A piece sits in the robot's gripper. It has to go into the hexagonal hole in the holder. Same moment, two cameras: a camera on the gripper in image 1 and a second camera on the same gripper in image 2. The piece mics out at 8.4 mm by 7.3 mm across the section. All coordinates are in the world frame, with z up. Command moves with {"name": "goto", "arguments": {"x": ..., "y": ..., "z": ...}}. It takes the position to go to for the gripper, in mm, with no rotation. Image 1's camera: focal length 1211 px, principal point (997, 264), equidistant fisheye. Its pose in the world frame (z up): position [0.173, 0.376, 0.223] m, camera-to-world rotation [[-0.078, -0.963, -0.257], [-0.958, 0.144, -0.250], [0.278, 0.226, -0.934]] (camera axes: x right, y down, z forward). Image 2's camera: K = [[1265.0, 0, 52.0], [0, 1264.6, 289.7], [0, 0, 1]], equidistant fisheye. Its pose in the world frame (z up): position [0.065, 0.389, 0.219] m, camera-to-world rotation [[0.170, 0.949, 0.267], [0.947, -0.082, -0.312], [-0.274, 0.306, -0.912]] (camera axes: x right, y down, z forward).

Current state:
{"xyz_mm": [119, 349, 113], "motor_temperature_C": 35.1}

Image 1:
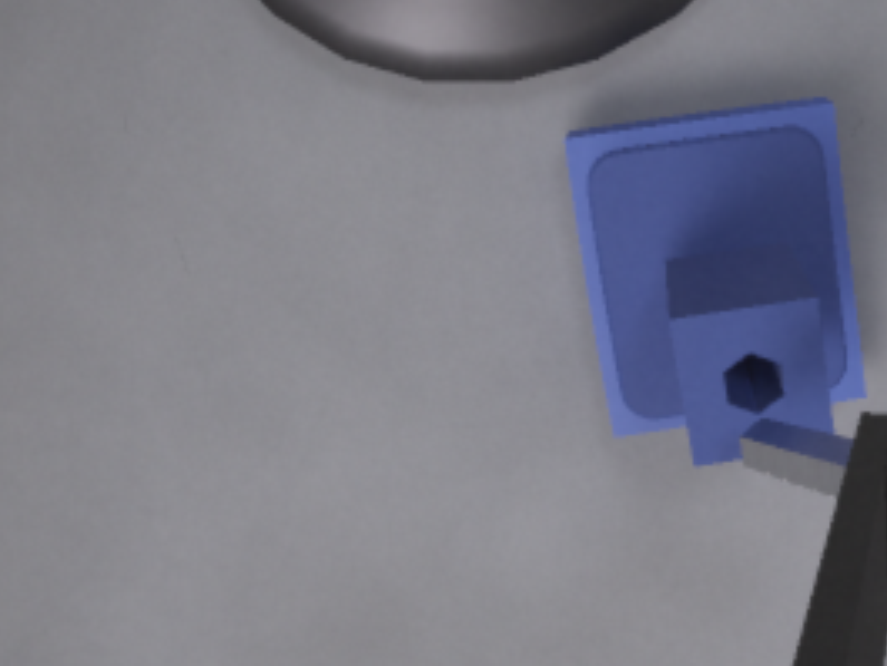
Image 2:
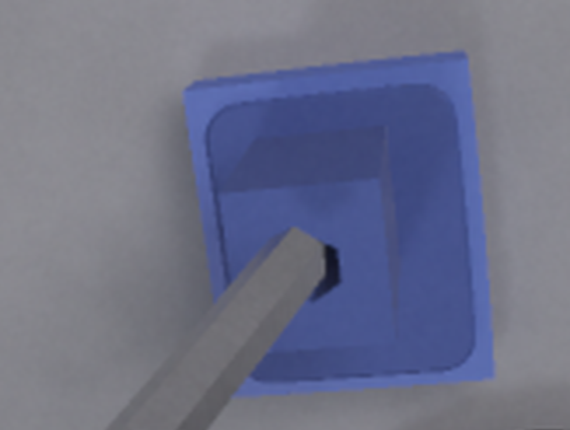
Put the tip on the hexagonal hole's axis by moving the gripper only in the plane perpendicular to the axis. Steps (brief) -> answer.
Now at [119, 349, 113]
Move by [5, 0, 0]
x: 119 + 5 = 124
y: 349 + 0 = 349
z: 113 + 0 = 113
Final answer: {"name": "goto", "arguments": {"x": 124, "y": 349, "z": 113}}
